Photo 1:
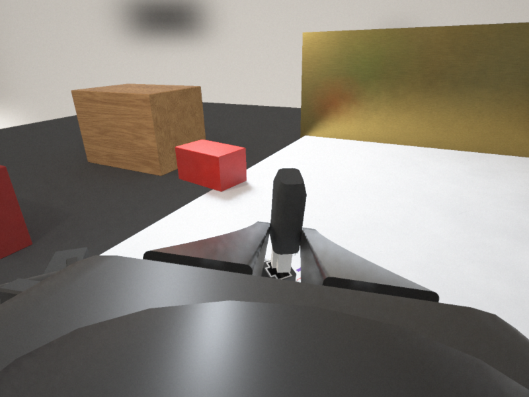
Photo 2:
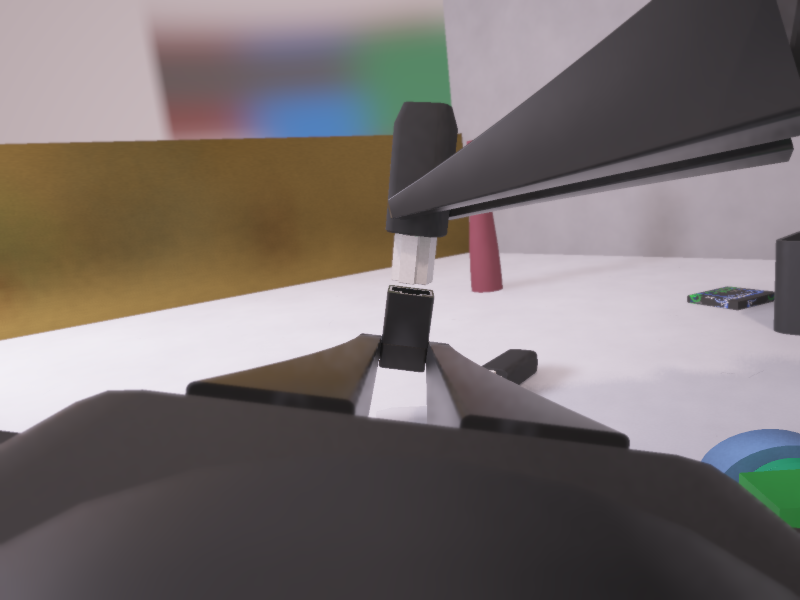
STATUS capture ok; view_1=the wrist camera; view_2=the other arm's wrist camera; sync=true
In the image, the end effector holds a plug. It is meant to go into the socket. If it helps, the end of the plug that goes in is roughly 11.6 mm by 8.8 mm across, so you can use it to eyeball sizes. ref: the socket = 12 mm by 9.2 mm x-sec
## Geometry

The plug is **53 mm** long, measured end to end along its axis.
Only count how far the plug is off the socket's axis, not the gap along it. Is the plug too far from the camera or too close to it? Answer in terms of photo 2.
Too far from the camera, by 1.6 mm.
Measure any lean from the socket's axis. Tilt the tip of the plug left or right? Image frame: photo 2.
Left
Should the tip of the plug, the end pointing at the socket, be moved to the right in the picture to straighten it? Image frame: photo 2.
No
